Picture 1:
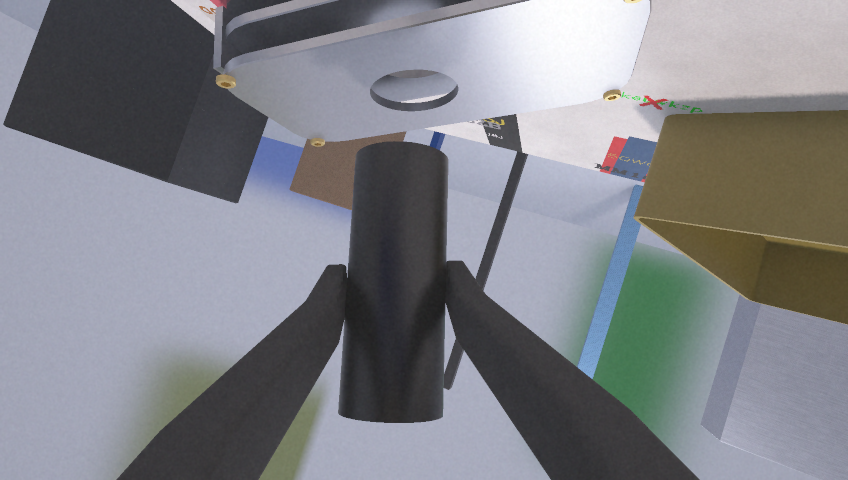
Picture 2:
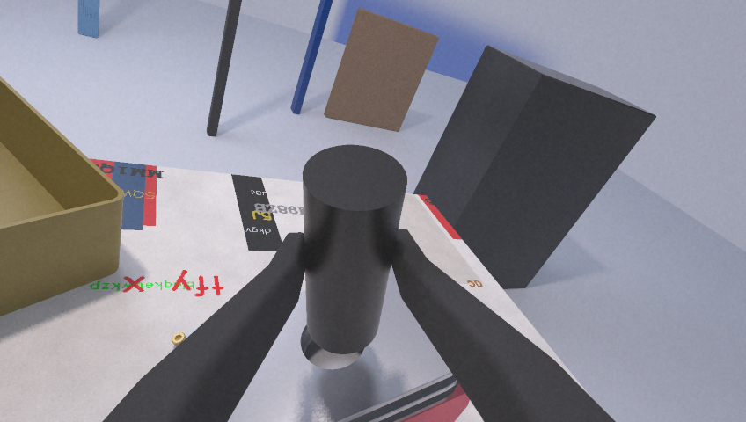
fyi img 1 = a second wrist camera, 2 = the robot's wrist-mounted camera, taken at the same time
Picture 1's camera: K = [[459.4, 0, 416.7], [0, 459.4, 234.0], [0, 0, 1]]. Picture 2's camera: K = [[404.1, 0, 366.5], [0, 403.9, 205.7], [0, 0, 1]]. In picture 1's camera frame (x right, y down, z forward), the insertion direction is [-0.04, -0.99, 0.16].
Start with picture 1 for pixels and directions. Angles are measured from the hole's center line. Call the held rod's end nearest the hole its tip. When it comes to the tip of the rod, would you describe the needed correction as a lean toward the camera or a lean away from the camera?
Toward

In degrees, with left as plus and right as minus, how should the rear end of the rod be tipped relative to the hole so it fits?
-4°

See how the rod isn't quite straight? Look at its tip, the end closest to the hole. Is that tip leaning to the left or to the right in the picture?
Right

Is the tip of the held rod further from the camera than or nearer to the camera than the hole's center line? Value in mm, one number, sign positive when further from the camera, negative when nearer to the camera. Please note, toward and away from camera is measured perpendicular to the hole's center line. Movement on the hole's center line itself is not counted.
-9.5
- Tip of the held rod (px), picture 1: (402,160)
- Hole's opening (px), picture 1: (414,92)
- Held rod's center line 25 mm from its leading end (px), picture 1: (398,235)
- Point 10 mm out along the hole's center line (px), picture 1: (415,118)
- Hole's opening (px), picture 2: (333,338)
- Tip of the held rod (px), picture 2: (343,320)
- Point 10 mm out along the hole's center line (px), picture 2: (332,326)
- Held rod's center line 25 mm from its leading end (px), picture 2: (346,284)
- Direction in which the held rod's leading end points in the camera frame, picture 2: [-0.09, 0.73, 0.68]
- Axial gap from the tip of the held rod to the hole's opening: 28.4 mm
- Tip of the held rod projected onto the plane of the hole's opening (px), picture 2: (344,355)
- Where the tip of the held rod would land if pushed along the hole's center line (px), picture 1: (399,79)

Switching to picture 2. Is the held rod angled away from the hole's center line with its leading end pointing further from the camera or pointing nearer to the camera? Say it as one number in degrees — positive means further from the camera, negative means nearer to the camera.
3

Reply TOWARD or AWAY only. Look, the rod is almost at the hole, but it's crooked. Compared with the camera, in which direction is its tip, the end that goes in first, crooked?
AWAY
